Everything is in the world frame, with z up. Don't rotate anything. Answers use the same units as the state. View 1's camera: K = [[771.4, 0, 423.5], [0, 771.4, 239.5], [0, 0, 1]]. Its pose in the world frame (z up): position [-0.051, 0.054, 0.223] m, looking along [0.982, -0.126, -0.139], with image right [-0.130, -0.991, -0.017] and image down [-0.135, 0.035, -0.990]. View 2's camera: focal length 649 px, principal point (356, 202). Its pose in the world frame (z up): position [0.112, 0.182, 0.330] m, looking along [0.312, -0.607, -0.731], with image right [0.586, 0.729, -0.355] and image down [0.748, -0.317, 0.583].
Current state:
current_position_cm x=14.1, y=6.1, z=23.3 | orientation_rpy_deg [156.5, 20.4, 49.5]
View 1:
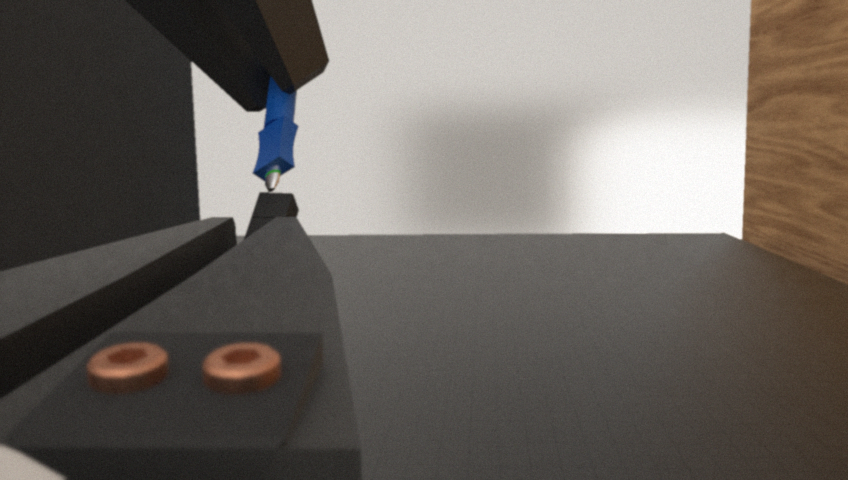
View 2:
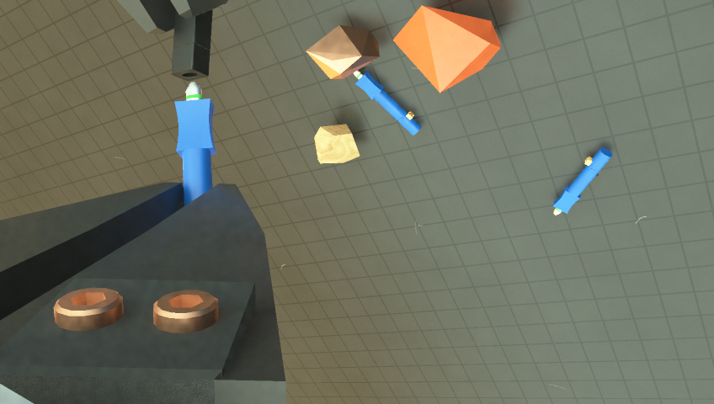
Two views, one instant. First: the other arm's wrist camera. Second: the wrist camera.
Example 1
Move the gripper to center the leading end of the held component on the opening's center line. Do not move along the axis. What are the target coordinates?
x=14.1, y=5.9, z=23.2
